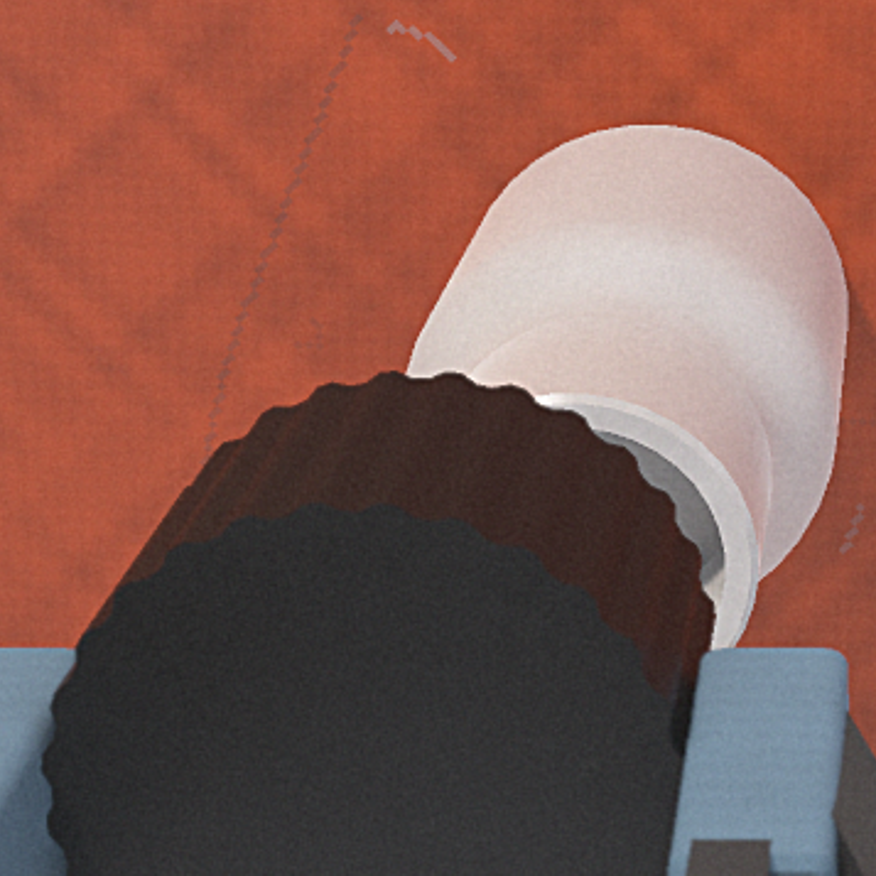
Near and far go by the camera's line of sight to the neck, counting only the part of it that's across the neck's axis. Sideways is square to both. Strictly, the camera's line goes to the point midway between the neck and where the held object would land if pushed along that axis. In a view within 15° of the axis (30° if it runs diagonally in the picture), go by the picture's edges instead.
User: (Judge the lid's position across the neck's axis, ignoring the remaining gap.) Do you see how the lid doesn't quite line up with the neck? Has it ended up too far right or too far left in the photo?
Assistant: It's ended up too far left.
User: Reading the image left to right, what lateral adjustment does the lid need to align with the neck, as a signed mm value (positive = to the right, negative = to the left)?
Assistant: +5.8 mm
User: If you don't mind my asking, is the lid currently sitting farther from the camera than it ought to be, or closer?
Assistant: closer
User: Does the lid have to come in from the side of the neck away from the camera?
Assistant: No
